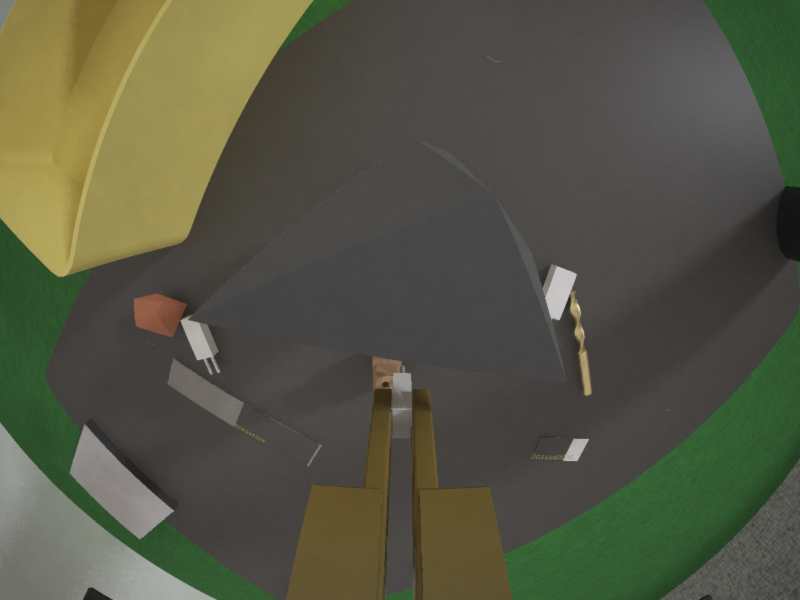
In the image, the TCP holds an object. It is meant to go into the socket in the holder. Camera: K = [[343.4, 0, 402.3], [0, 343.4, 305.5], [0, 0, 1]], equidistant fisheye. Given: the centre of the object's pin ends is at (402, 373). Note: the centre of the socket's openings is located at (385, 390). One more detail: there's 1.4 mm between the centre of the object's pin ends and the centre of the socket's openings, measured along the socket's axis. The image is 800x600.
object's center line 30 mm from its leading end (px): (401, 419)
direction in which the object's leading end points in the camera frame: [0.00, -0.29, 0.96]
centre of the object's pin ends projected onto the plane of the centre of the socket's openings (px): (402, 371)
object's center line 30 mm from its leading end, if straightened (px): (401, 419)

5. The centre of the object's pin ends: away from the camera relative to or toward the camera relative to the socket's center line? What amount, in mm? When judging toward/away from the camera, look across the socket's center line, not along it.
toward, 8.8 mm

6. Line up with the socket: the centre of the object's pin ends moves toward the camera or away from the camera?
away
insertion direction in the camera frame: [0.00, -0.29, 0.96]
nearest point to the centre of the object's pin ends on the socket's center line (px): (385, 392)
